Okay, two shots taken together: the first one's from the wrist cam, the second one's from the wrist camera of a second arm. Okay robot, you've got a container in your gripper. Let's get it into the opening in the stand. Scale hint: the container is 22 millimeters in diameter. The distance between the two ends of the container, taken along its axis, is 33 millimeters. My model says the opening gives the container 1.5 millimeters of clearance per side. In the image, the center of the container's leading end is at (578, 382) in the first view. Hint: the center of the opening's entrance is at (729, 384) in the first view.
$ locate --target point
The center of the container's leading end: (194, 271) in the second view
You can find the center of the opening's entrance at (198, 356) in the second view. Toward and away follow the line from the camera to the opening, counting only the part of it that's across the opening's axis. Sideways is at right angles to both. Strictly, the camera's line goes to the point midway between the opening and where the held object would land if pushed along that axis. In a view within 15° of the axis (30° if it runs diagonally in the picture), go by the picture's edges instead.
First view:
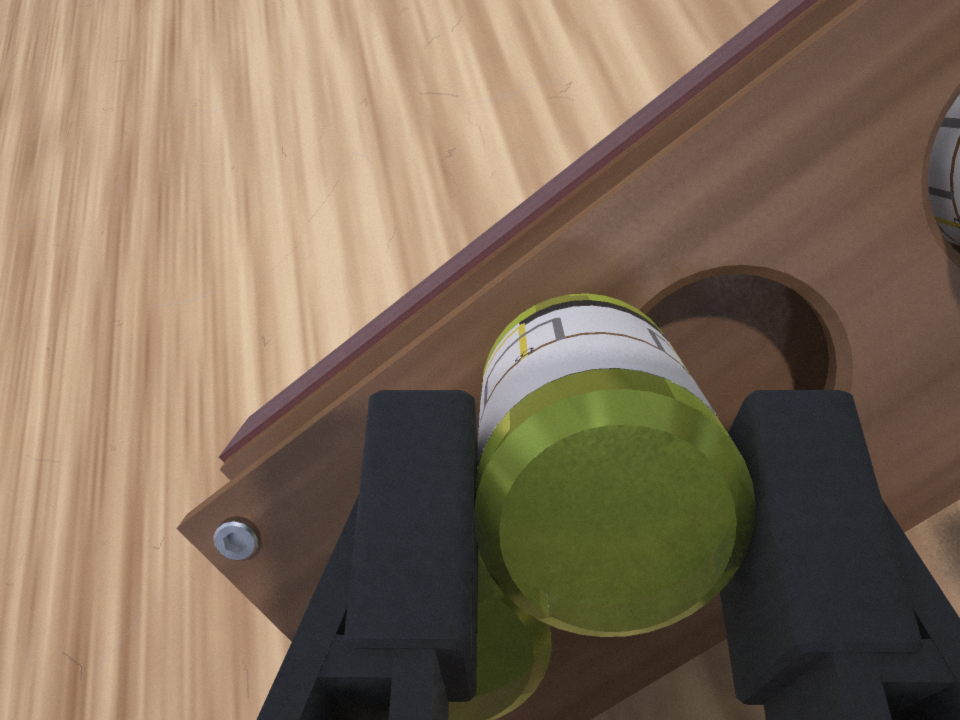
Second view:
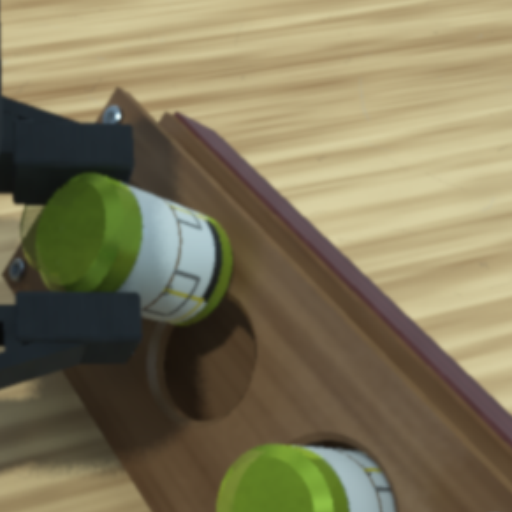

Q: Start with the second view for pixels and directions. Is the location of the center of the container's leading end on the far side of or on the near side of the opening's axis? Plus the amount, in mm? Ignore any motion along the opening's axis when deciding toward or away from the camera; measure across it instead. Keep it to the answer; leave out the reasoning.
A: 7 mm to the far side
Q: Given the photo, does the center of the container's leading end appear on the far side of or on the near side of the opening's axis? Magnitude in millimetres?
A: 7 mm to the far side
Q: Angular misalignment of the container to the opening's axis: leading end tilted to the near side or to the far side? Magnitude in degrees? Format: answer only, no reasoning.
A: 0°
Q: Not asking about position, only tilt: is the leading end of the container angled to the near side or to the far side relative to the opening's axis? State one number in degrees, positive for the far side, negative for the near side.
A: 0
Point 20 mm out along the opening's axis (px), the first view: (787, 461)
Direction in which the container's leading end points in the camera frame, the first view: [0.02, -0.32, 0.95]
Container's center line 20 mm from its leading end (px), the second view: (123, 249)
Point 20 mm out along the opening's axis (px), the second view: (126, 342)
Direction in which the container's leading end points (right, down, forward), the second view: [0.68, 0.13, 0.72]
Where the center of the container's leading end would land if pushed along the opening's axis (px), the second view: (194, 272)
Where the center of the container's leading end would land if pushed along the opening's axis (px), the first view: (578, 382)
